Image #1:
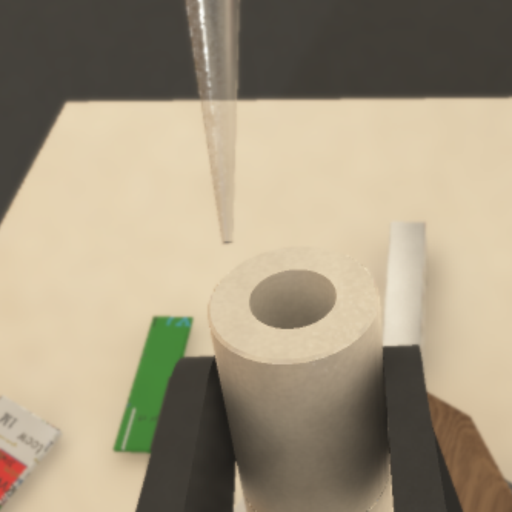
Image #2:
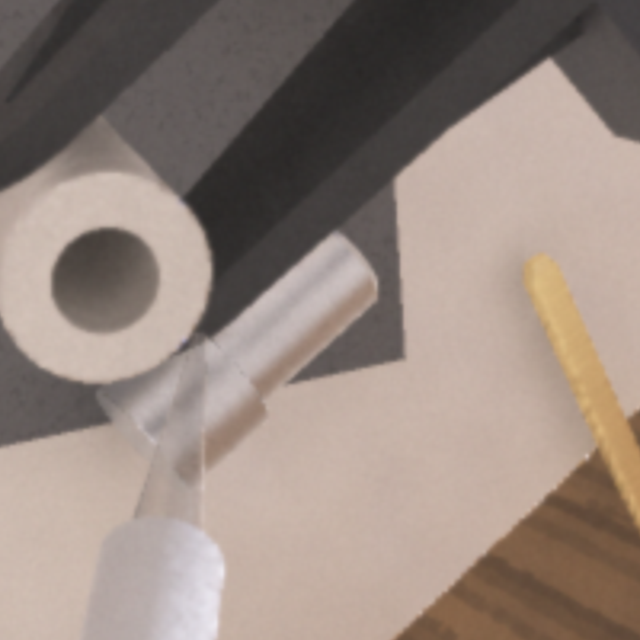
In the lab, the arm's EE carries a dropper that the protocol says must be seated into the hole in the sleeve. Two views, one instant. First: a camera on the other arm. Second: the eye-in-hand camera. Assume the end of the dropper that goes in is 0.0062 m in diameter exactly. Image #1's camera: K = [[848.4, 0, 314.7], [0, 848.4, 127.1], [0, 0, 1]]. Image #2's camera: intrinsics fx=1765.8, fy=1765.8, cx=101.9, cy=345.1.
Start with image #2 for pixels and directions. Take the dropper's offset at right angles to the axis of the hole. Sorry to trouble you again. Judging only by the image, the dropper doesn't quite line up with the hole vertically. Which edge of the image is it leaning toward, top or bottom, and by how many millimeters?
Bottom, 2.3 mm

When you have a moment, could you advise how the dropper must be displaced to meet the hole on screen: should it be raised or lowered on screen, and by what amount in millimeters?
Raised, 2.3 mm

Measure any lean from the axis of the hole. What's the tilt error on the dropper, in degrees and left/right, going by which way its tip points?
19° right

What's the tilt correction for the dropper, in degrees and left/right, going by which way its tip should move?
19° left

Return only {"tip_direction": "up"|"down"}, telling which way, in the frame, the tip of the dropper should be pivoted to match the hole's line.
{"tip_direction": "down"}
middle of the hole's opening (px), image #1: [292, 297]
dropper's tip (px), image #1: [227, 242]
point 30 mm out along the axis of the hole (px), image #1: [263, 76]
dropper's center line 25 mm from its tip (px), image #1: [213, 17]
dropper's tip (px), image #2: [200, 337]
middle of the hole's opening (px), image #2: [105, 281]
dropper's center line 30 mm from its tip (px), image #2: [160, 564]
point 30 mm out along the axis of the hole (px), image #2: [181, 392]
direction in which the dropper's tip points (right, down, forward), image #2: [0.15, -0.58, 0.80]
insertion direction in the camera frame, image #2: [-0.20, -0.33, 0.92]
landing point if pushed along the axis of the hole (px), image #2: [171, 299]
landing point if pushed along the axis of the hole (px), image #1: [240, 318]

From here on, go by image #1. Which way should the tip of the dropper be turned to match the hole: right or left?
Right
